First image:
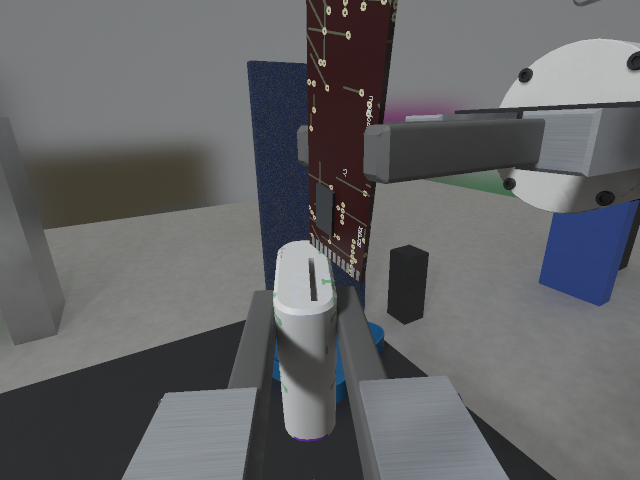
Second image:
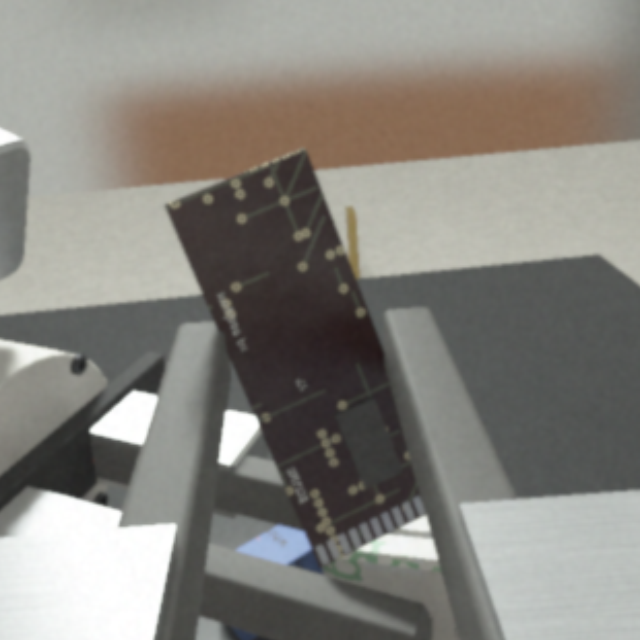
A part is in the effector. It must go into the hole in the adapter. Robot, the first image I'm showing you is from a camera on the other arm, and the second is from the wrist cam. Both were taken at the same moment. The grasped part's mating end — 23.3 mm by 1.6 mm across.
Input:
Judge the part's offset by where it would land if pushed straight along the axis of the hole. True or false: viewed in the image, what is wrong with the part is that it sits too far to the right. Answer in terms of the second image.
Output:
False
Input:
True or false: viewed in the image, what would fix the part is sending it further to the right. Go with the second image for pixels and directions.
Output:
True
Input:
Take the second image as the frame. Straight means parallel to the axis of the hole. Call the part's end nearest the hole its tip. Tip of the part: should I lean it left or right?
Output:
Left.
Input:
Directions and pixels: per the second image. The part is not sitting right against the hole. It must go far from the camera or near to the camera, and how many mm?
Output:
Far from the camera, by 6 mm.
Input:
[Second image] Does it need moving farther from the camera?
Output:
Yes.
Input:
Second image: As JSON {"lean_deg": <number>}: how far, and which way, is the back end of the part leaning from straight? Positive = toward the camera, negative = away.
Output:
{"lean_deg": -4}
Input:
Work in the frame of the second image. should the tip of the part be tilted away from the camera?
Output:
yes
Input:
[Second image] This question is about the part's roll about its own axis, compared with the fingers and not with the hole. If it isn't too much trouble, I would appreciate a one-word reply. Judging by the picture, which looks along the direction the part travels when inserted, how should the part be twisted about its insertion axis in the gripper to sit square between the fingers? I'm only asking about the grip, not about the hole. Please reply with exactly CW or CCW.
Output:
CW
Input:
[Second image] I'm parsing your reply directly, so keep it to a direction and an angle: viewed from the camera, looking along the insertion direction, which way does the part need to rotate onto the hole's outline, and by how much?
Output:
clockwise 35°
